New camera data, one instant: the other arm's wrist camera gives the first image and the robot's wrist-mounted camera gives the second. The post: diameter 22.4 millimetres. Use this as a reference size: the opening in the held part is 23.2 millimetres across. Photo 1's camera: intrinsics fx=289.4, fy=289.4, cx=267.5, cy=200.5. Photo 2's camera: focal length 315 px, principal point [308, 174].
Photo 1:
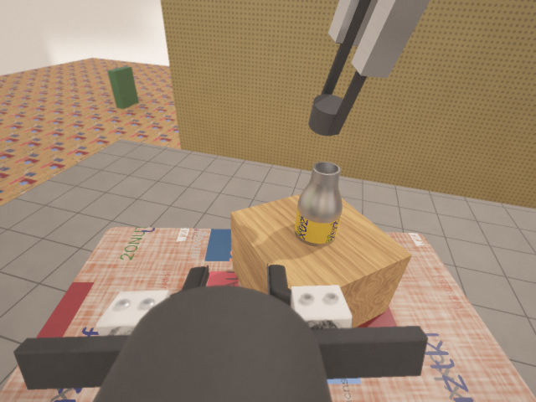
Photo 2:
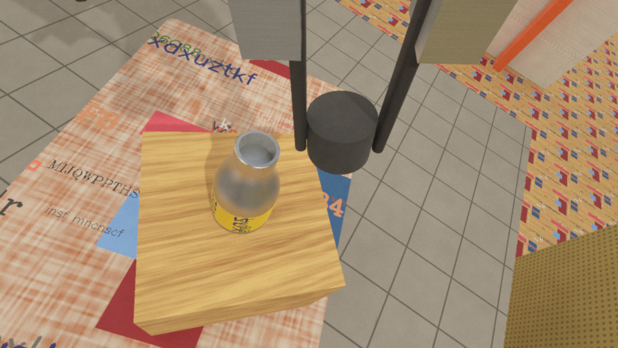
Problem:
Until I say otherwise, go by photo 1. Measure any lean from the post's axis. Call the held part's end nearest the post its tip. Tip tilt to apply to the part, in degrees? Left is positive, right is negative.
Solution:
-6°

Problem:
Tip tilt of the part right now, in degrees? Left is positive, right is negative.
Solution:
+6°

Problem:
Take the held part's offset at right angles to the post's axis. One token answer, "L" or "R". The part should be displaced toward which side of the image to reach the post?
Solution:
R

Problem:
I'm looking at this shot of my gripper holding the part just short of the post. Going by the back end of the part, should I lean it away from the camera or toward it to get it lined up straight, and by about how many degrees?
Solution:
Away from the camera, 16°

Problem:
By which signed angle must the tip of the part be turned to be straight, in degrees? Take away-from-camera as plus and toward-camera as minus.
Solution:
-16°

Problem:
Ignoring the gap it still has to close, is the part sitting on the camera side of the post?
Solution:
No
